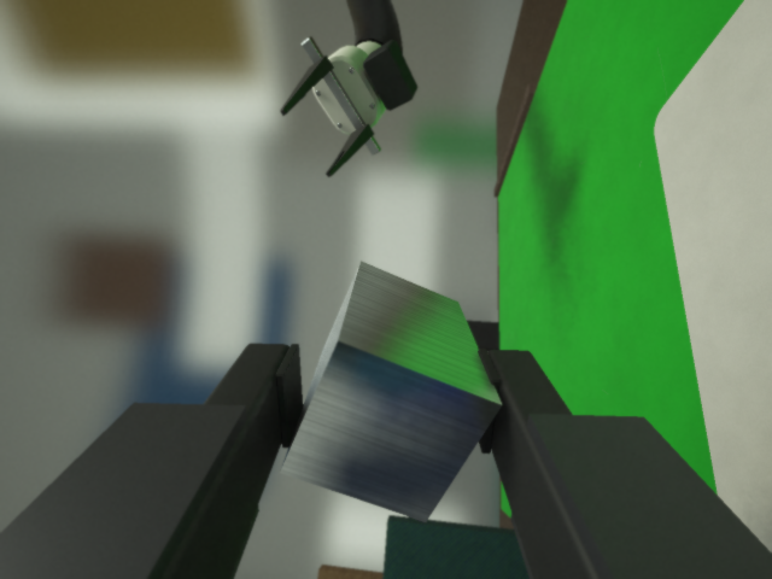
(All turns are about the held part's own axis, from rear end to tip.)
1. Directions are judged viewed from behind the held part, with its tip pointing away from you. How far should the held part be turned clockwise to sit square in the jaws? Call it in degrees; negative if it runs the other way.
-22

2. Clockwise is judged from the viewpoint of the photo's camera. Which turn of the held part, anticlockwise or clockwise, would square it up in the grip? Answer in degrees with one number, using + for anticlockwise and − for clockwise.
22

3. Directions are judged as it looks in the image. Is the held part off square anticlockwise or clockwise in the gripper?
Clockwise

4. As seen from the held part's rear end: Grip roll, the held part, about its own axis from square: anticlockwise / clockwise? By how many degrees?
22 degrees clockwise
